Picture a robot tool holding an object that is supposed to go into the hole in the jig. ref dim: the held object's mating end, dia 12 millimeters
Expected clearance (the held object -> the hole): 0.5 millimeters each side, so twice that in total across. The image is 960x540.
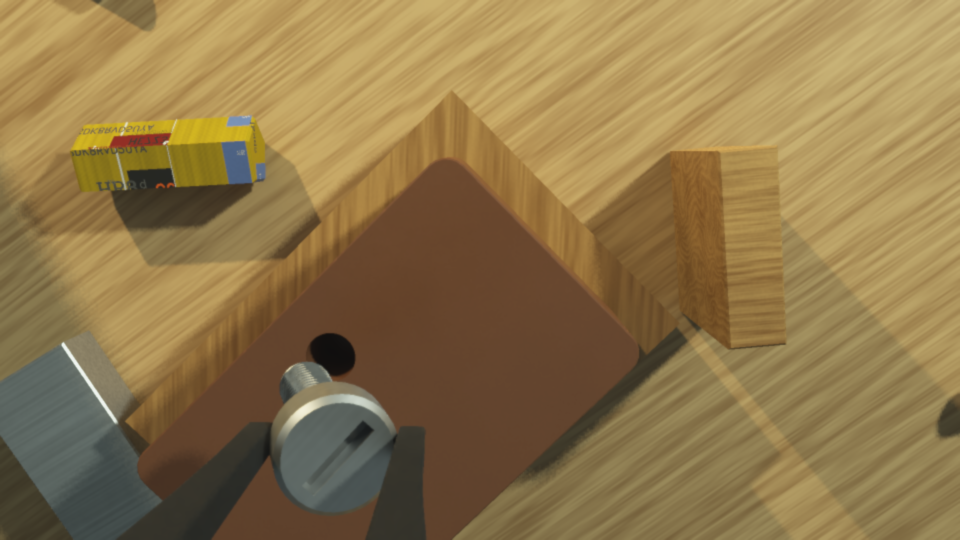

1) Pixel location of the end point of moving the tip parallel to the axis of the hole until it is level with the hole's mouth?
(327, 356)
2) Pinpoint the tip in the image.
(305, 385)
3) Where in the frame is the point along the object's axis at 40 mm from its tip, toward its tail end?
(332, 444)
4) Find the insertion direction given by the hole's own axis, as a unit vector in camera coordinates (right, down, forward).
[0.00, -0.13, 0.99]
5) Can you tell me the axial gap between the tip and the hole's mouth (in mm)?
29.4 mm
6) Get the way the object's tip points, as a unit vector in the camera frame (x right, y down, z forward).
[-0.31, -0.15, 0.94]
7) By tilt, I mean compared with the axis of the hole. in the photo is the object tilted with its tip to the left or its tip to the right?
left
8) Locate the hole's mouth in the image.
(330, 357)
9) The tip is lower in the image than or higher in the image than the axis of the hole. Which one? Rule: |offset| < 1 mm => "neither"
neither
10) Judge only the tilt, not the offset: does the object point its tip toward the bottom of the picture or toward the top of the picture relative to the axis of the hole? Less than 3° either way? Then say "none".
none
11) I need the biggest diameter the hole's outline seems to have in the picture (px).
50 px
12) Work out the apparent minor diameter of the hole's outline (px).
48 px
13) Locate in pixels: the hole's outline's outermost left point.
(305, 357)
